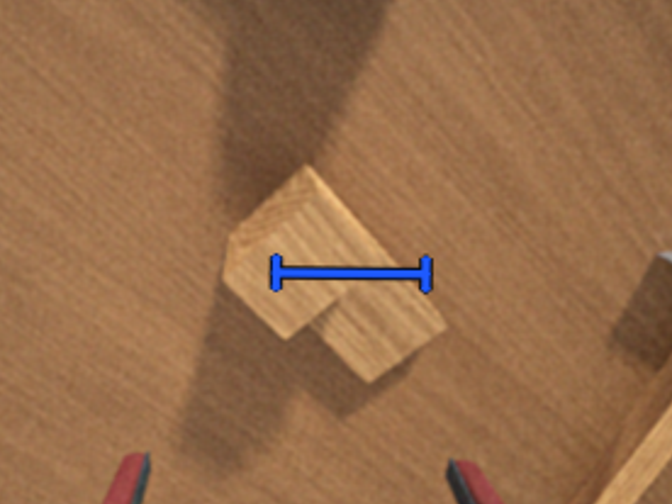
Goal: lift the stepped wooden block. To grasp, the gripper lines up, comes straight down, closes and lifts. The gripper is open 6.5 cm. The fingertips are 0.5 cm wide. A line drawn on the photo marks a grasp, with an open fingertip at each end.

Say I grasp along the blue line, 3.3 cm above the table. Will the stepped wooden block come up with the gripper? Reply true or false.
false
